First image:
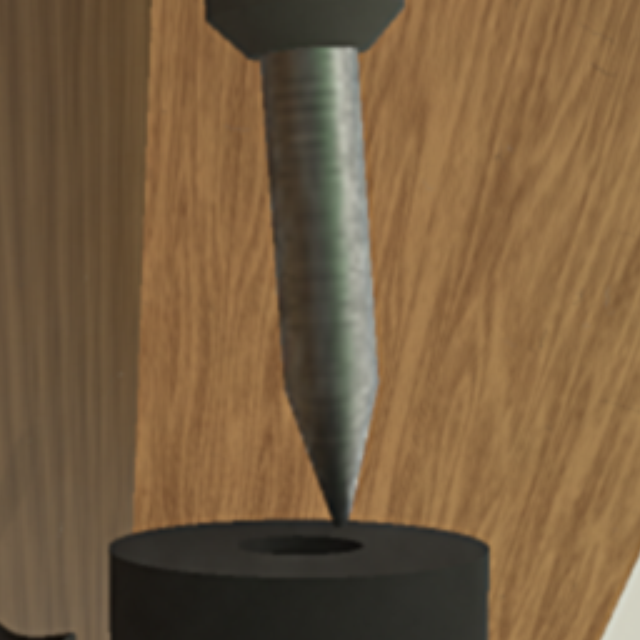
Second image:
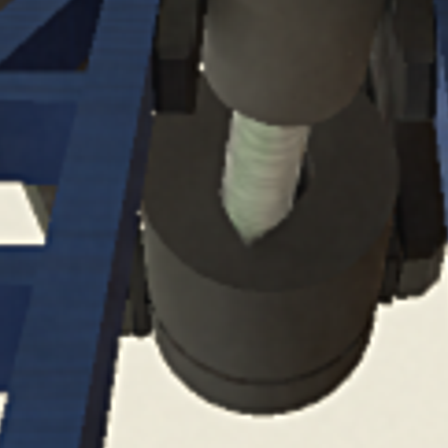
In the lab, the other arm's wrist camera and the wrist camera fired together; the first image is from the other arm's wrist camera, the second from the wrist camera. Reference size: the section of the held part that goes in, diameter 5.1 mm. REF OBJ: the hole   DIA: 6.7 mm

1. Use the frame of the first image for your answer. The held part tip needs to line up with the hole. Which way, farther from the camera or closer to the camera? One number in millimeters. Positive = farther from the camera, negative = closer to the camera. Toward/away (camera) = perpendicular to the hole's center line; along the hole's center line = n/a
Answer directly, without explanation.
-5.7
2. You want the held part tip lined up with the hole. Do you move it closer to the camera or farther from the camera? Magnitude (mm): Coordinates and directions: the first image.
closer, 5.7 mm
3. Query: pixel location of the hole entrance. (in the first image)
[299, 545]
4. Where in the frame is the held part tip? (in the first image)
[340, 526]
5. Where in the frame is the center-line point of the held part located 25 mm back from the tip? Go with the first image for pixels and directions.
[308, 55]
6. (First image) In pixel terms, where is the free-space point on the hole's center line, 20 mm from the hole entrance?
[300, 148]
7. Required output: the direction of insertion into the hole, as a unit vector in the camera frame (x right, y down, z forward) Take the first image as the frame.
[0.00, 0.99, 0.17]
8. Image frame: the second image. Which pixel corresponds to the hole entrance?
[268, 168]
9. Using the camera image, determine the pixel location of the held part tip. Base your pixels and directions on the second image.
[248, 241]
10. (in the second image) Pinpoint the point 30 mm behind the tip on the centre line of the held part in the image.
[288, 28]
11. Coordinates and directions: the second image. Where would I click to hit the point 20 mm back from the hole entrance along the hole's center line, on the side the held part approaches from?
[273, 38]
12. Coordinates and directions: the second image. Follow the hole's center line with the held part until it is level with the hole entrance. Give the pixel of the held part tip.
[248, 242]
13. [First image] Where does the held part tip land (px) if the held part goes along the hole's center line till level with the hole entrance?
[340, 529]
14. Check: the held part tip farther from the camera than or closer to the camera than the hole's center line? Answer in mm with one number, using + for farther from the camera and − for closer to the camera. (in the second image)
-6.0
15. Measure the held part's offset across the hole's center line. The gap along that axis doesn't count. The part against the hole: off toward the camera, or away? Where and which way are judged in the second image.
toward the camera
